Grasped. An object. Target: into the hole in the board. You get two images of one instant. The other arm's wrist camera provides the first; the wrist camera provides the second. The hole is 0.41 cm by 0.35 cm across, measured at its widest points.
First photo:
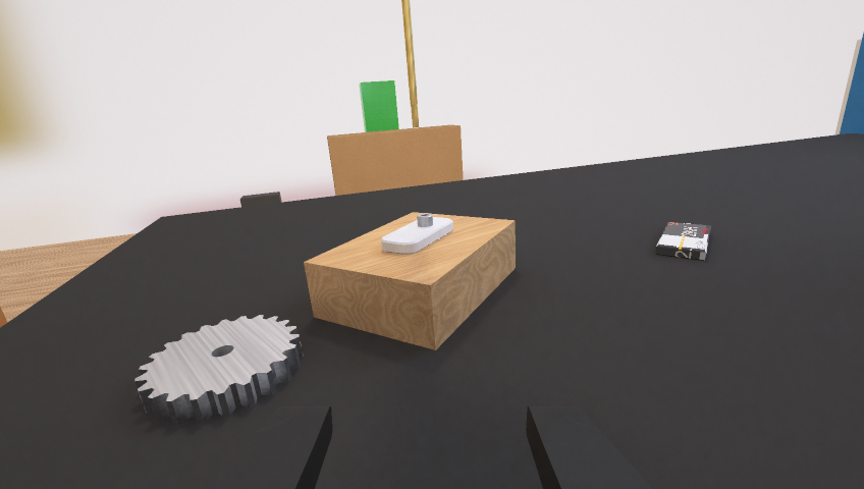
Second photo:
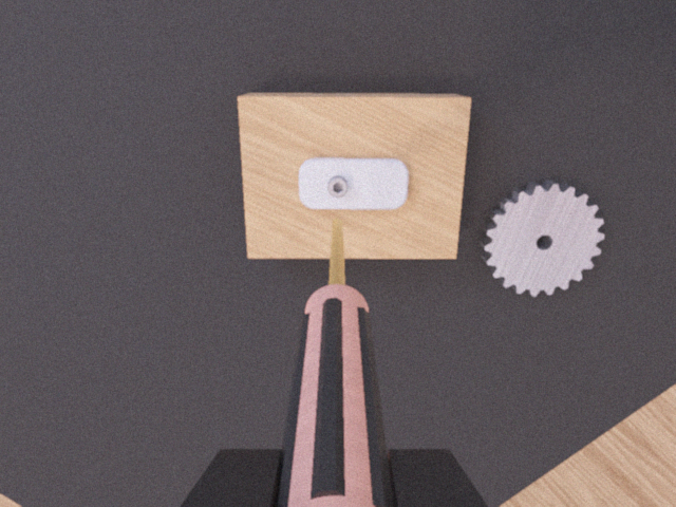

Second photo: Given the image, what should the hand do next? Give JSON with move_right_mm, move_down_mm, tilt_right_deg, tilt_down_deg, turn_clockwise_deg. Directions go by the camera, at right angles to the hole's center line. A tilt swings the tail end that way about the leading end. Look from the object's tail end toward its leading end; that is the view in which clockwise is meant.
{"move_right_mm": 0.1, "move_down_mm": -1.0, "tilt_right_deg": 0, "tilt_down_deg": 0, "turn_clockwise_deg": 0}
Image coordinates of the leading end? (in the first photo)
(415, 127)
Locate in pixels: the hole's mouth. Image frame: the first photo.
(424, 214)
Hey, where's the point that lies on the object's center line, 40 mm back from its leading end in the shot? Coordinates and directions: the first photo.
(408, 29)
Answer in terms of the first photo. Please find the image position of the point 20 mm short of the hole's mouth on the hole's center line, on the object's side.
(421, 173)
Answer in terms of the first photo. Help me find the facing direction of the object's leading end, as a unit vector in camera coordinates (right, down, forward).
[0.07, 0.94, 0.32]
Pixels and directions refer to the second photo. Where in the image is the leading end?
(337, 223)
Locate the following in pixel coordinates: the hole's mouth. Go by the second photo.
(337, 188)
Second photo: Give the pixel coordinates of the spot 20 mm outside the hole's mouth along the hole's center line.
(337, 201)
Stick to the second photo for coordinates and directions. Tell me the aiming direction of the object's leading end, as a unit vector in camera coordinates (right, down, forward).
[0.00, -0.35, 0.94]
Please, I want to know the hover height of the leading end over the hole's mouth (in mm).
41 mm
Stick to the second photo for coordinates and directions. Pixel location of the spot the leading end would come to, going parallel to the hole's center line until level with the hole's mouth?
(337, 190)
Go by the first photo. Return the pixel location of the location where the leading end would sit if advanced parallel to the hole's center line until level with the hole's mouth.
(422, 214)
